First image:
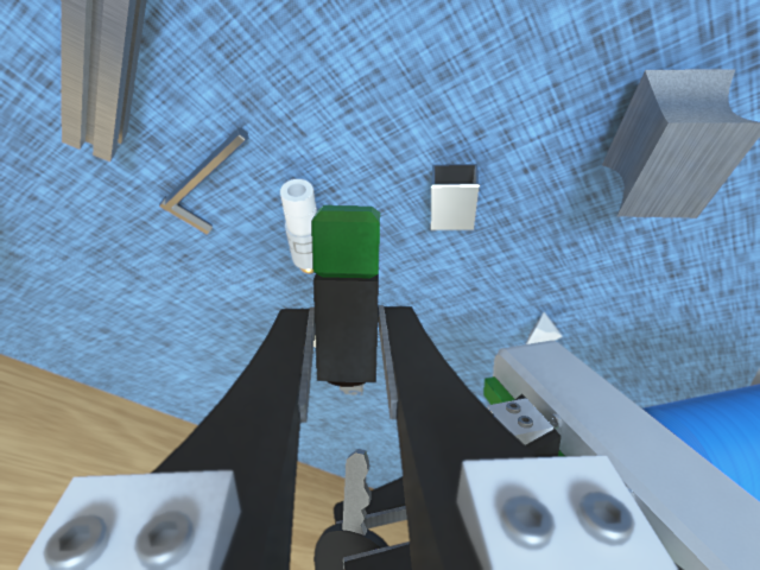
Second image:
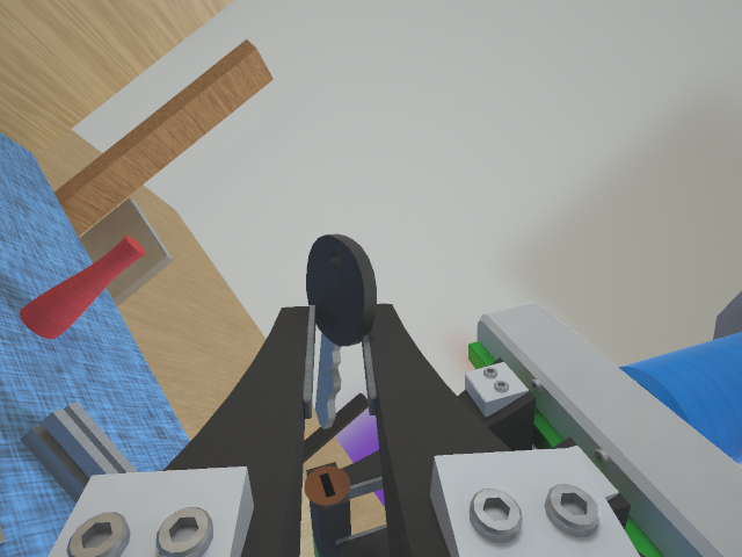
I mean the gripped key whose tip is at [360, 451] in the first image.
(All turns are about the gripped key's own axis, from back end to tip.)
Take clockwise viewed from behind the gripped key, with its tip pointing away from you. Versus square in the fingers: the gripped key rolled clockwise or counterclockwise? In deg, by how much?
counterclockwise, 31°

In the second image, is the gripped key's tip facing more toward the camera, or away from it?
away

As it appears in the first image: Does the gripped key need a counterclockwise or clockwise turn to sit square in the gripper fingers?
counterclockwise
